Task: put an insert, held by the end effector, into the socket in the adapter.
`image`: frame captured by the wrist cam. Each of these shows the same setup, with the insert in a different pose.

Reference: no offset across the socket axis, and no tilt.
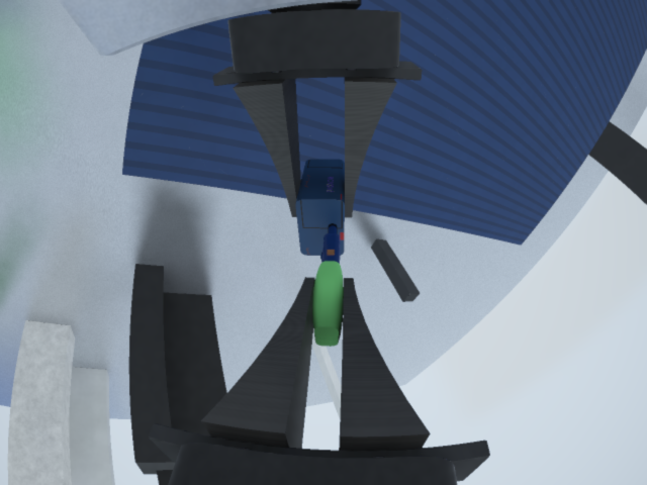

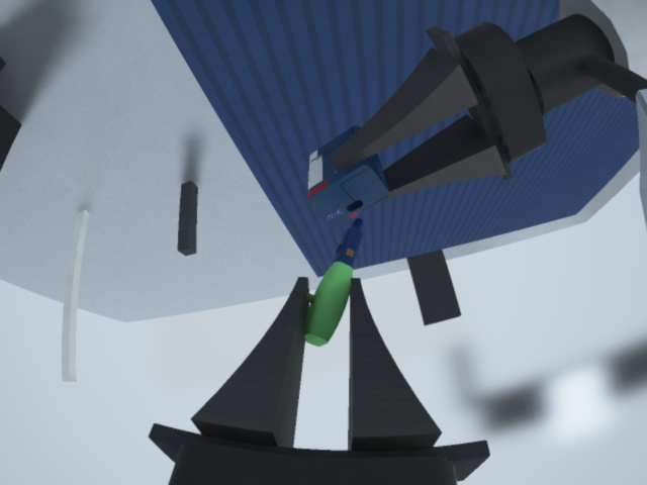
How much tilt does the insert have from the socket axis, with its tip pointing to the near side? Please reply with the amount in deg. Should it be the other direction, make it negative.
+6
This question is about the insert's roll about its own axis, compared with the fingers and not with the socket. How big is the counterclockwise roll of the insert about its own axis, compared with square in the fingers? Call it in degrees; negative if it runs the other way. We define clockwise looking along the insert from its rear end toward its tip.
-23
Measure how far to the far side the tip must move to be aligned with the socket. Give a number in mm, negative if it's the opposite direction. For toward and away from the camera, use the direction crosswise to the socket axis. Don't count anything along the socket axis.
-2.5
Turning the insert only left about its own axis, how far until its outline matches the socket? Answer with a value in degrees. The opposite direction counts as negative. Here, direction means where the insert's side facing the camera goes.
-31
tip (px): (357, 222)
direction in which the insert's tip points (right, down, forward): [0.33, -0.77, 0.54]

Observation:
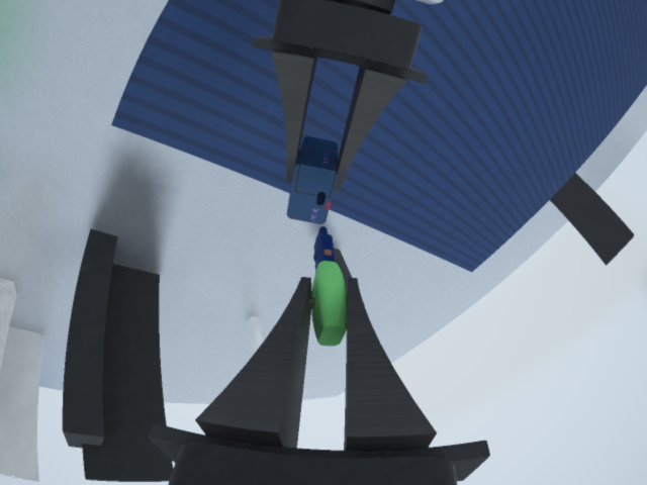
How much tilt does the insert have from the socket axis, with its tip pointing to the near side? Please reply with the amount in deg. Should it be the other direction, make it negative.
+1
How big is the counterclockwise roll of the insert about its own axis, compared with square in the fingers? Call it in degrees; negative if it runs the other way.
-14
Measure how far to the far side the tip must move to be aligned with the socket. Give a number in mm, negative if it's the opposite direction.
-5.3
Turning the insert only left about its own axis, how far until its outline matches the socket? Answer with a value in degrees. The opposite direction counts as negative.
+1
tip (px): (322, 232)
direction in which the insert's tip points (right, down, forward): [-0.06, -0.65, 0.76]

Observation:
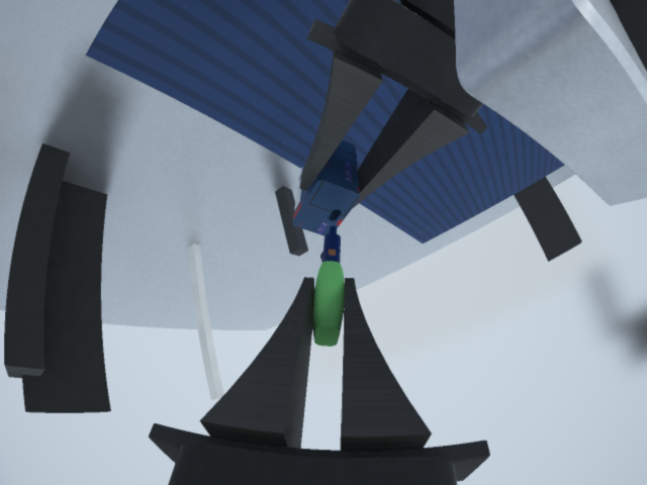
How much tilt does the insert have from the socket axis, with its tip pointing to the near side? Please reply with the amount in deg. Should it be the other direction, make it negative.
-10
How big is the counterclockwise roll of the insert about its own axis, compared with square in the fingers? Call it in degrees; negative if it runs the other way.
-6
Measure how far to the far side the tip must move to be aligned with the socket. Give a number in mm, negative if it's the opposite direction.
-1.9
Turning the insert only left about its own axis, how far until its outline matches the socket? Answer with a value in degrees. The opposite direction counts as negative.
-22
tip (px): (332, 232)
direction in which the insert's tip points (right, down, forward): [0.06, -0.66, 0.75]
